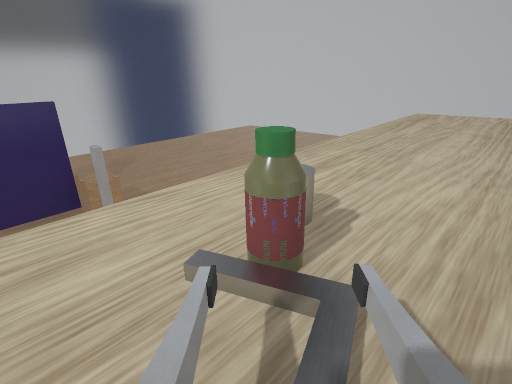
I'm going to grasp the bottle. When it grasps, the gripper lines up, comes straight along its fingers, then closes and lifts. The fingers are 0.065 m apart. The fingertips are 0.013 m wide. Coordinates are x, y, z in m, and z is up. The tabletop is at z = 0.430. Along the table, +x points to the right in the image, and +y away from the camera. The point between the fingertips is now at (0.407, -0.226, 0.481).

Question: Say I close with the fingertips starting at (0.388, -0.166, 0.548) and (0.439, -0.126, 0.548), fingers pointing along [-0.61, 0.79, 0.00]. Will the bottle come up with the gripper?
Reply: No
